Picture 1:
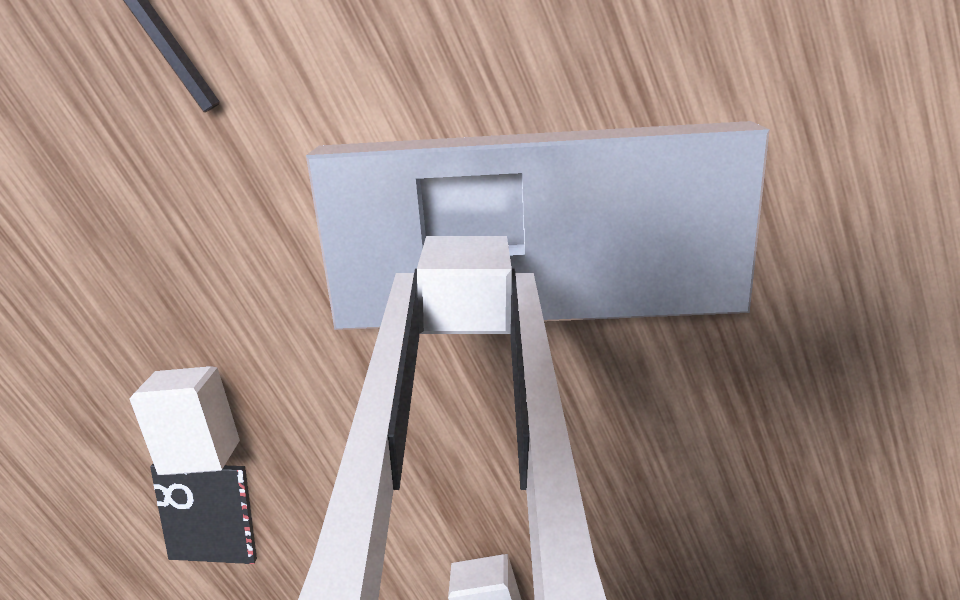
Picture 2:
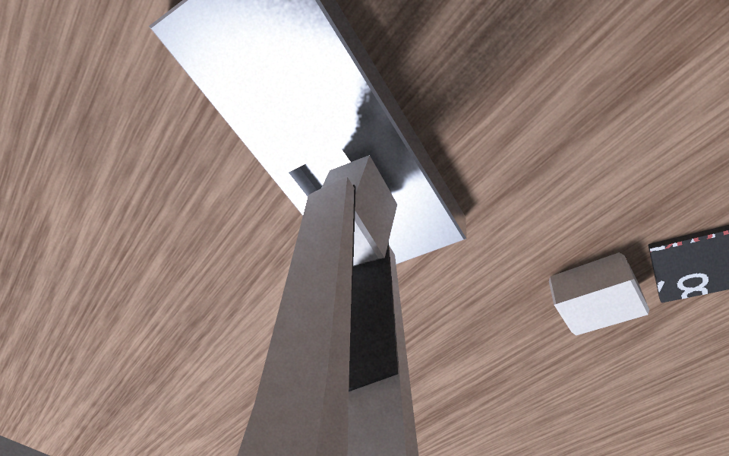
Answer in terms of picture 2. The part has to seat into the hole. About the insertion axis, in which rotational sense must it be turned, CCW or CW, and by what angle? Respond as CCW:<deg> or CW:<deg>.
CCW:3
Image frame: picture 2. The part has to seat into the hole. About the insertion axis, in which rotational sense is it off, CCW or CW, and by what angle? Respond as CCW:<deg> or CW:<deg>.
CW:3
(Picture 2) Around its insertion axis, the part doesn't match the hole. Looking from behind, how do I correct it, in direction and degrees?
Counter-clockwise by 3°
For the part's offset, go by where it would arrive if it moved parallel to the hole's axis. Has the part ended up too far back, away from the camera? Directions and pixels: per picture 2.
No
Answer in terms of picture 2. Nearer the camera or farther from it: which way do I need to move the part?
Farther from it.
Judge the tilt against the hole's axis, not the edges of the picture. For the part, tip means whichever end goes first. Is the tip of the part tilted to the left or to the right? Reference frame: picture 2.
The tip is tilted to the right.
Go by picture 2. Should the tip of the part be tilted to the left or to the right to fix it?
The tip should be tilted to the left.
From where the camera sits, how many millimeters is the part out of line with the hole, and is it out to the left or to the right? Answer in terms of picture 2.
7 mm, to the right
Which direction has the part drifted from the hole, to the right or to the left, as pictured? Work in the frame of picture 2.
It has drifted to the right.
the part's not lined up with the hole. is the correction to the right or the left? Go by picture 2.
to the left
